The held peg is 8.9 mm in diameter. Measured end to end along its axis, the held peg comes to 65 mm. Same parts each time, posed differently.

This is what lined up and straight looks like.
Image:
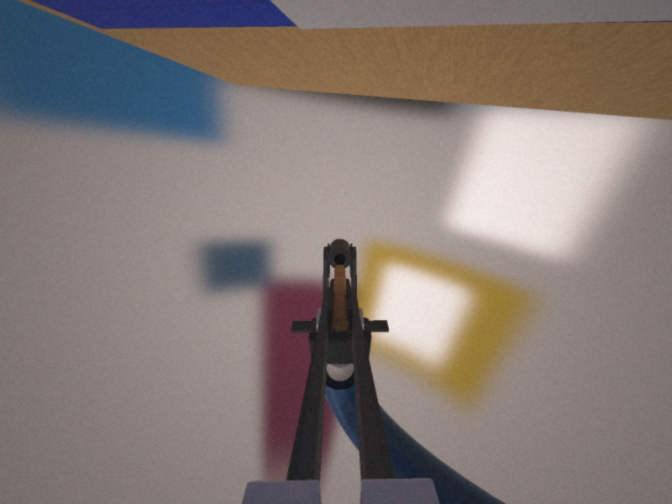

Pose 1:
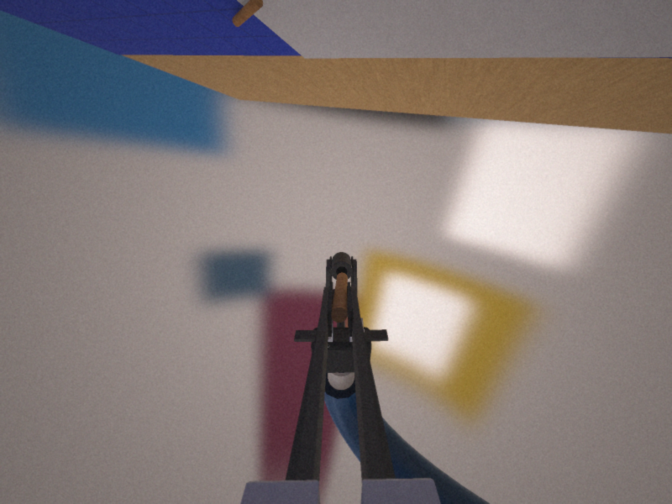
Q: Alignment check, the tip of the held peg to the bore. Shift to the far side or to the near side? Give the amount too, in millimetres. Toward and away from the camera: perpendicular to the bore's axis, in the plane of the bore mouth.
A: 8.6 mm to the far side
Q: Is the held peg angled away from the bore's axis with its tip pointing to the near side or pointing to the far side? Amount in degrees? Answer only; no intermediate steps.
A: 9° to the far side
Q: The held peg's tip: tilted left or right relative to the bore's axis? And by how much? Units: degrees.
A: 2° right
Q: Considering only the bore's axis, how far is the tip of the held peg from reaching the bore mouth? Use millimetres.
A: 30.2 mm

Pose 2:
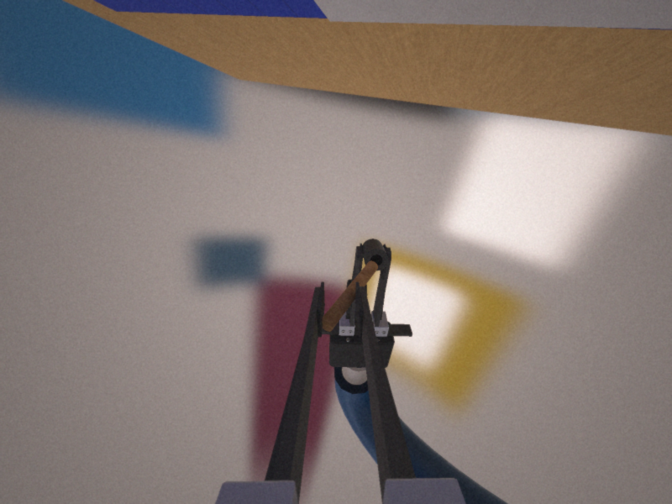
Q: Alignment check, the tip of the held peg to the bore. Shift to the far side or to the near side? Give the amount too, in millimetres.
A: 5.1 mm to the far side
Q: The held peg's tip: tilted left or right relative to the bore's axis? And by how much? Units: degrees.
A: 33° right
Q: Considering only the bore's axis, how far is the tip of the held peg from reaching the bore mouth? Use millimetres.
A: 17.3 mm

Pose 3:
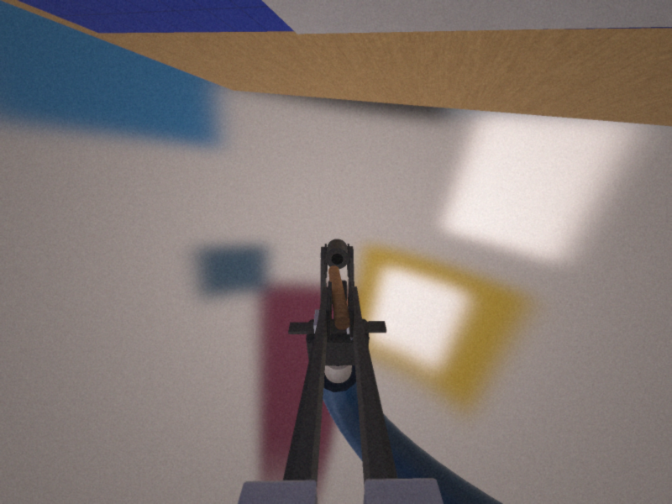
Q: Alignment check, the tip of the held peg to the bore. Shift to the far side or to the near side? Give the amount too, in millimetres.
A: 1.2 mm to the near side
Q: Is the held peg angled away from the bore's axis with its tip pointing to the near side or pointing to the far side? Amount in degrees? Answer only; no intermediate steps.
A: 0°
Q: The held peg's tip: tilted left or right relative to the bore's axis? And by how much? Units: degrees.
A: 5° left
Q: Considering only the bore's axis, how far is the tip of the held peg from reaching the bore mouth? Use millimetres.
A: 20.7 mm

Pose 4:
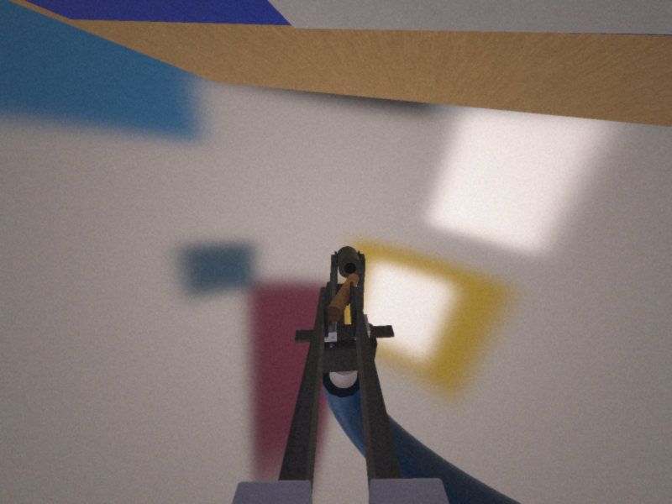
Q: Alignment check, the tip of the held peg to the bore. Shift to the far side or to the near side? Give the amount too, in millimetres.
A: 2.4 mm to the near side
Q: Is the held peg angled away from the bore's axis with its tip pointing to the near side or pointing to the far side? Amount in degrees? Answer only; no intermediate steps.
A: 16° to the far side
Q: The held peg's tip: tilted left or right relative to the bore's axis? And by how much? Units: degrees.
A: 14° right
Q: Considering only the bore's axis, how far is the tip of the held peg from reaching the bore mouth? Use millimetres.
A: 14.2 mm

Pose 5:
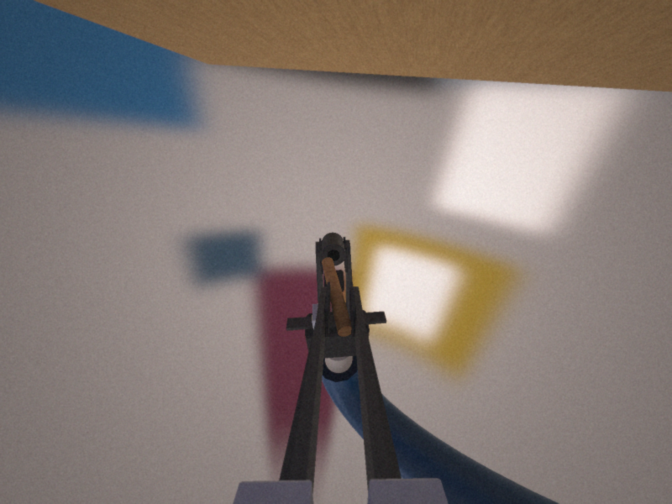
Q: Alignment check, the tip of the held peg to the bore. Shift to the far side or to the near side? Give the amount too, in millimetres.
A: 0.3 mm to the far side
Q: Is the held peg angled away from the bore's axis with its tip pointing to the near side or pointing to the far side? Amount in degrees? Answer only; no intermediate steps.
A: 9° to the near side
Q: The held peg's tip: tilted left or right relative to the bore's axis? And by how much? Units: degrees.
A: 8° left
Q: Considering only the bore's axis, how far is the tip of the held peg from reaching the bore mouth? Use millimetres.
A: 11.0 mm

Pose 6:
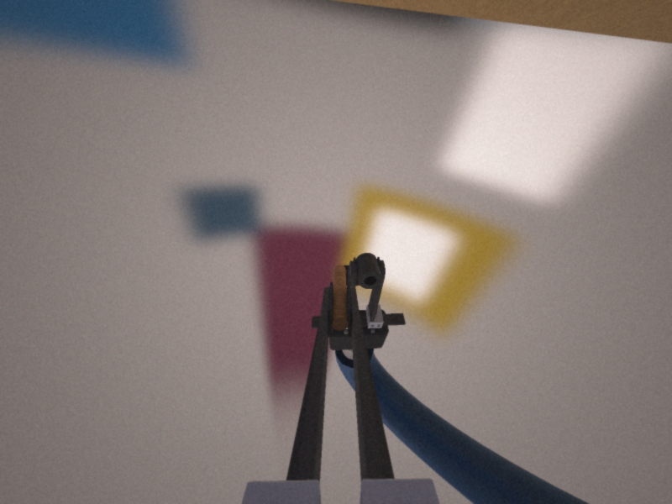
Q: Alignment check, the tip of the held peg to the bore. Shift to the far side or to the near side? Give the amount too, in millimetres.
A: 18.4 mm to the far side
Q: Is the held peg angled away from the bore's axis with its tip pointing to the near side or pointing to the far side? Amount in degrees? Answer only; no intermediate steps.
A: 14° to the far side
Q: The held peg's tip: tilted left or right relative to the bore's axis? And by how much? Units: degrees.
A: 0°
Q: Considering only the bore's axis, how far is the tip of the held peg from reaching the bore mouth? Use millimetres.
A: 1.2 mm

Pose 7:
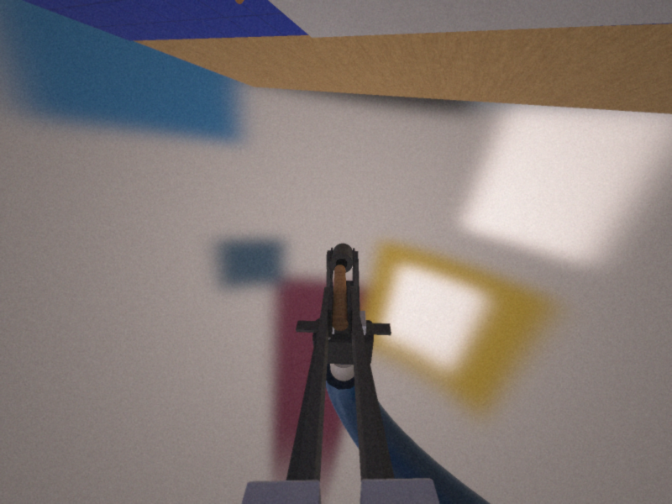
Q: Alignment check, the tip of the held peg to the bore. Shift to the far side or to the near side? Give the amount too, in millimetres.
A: 6.6 mm to the far side
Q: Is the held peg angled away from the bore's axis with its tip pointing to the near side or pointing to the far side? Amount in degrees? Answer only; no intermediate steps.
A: 0°
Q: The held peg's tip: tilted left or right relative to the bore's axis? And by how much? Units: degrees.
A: 3° left
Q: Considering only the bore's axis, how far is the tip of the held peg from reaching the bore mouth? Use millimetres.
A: 25.0 mm
